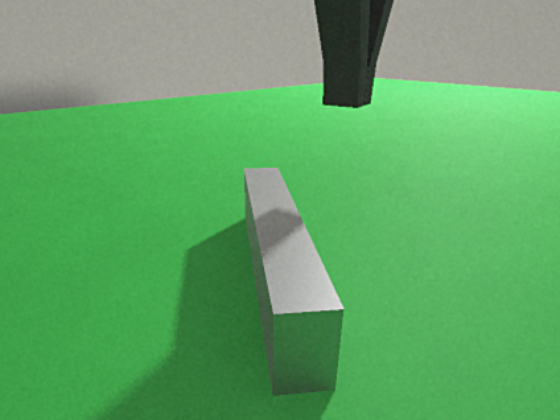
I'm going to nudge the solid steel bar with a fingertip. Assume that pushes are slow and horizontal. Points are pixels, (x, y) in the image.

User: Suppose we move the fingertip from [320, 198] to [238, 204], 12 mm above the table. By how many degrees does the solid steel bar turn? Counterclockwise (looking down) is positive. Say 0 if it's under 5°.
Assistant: 24
